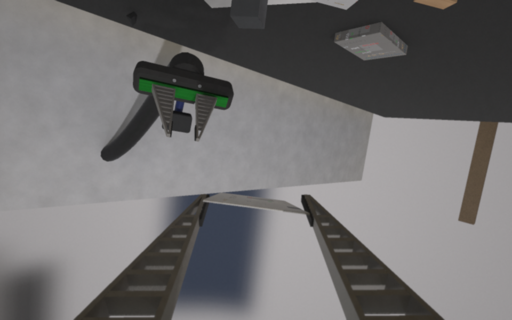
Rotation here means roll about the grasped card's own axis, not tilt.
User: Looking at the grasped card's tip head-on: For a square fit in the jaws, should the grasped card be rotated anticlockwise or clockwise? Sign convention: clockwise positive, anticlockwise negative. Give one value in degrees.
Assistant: 7

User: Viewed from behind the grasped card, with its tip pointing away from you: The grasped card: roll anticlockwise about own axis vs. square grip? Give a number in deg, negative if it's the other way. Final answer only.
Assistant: -7
